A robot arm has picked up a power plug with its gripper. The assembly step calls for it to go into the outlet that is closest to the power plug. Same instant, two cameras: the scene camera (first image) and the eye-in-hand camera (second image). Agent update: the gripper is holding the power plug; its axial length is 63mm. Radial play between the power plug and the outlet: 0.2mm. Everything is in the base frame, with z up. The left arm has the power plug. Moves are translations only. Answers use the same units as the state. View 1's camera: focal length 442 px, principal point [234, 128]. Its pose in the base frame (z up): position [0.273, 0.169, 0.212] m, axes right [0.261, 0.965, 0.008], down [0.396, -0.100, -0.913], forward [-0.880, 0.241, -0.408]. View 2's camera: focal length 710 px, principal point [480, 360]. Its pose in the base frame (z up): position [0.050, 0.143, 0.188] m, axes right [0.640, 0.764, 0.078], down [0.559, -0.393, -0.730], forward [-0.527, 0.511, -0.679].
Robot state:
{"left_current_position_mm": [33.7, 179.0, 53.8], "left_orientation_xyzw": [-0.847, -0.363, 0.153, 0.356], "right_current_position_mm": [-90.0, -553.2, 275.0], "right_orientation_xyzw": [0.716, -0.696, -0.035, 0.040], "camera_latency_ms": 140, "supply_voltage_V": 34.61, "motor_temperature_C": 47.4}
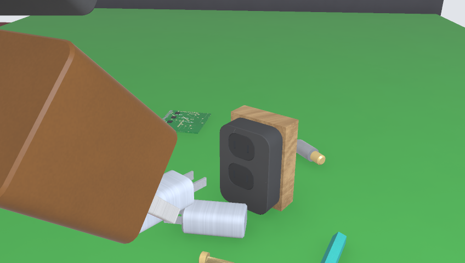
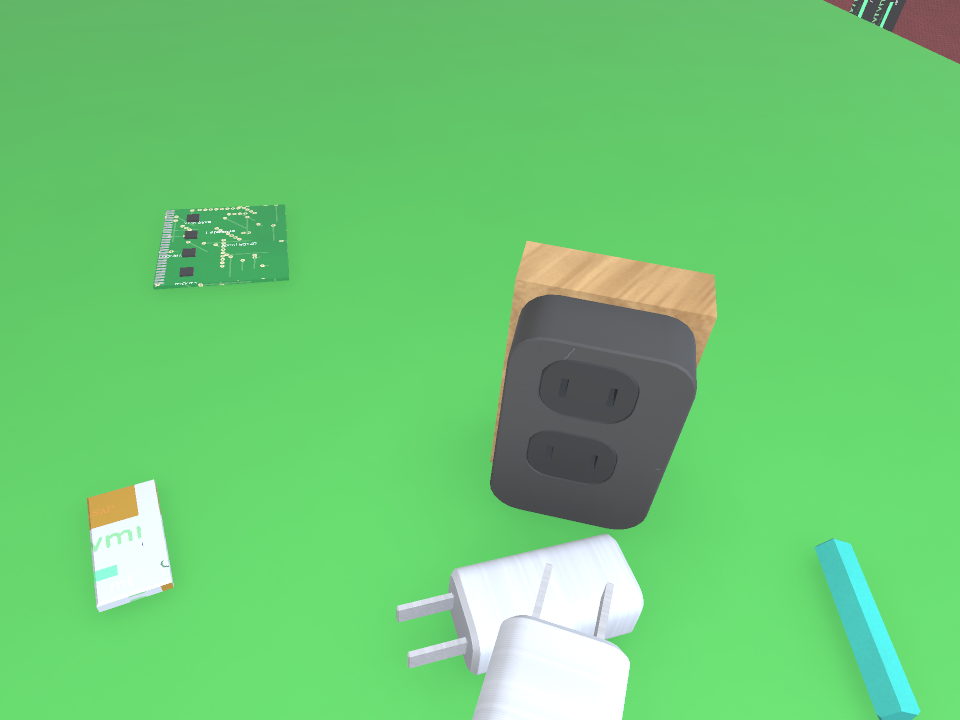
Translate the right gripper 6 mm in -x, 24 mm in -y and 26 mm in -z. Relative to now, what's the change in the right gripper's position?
[-6.0, -24.0, -26.0]

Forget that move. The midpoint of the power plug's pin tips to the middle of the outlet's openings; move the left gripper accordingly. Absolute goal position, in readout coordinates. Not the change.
[-2.0, 219.0, 55.6]
